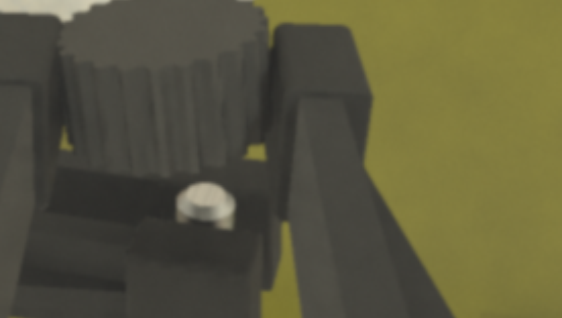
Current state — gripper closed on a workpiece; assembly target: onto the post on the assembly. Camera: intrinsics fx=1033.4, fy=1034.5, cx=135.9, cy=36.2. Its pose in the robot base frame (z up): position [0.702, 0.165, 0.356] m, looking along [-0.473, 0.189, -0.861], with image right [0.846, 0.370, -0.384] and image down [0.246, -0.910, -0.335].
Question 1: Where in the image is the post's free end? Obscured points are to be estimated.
(206, 194)
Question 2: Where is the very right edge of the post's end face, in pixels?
(225, 195)
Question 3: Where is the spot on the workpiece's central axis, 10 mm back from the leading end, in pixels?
(162, 54)
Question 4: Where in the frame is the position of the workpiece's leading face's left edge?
(75, 130)
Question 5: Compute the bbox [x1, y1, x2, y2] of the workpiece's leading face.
[74, 83, 266, 172]
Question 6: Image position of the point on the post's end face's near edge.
(206, 206)
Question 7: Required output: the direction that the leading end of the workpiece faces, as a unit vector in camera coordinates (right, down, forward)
[0.10, 0.92, 0.37]
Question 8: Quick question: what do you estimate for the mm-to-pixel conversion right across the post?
6.8
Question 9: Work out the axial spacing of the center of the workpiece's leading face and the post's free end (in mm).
18 mm
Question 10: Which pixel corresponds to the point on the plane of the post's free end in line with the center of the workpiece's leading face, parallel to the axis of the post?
(167, 233)
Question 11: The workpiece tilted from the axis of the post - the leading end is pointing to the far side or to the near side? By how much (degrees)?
Near side, 4.4 deg
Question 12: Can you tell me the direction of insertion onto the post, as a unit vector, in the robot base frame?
[0.00, -0.73, -0.68]
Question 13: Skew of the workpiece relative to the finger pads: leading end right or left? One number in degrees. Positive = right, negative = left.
7.4
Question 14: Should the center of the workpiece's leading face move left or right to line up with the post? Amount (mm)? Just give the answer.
Right, 5 mm
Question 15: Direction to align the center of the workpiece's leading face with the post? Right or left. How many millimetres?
Right, 5 mm
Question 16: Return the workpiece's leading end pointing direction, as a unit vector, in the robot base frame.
[0.14, -0.73, -0.67]
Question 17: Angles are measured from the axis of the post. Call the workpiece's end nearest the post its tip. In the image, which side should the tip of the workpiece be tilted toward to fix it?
Left
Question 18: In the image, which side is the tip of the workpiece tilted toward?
Right
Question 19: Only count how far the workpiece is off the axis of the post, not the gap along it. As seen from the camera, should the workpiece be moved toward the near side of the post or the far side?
far
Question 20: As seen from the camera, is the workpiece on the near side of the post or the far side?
near
